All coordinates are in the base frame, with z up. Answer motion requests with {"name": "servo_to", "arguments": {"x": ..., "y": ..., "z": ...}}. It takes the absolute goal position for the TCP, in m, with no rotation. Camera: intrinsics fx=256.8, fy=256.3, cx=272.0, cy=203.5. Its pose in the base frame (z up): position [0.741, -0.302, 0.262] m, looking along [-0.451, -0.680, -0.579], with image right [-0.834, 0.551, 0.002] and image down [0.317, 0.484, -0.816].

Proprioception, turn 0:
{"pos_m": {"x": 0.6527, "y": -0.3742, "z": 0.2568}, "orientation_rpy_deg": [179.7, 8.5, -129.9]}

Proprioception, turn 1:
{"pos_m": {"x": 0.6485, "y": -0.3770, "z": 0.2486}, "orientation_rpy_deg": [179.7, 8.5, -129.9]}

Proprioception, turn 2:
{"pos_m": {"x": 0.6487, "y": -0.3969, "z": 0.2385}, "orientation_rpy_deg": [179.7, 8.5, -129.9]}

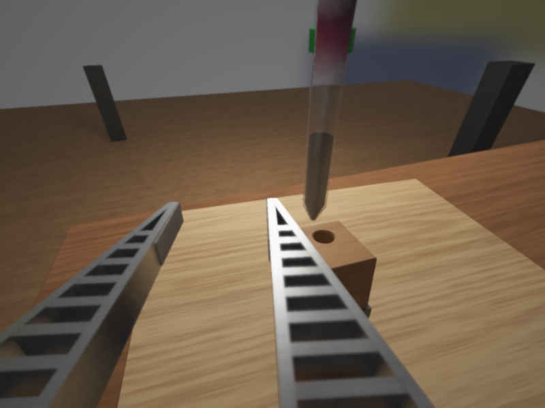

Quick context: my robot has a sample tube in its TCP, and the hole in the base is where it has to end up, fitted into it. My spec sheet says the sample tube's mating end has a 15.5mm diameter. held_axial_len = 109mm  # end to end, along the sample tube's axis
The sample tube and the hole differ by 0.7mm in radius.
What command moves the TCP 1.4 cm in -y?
{"name": "servo_to", "arguments": {"x": 0.6487, "y": -0.4109, "z": 0.2385}}
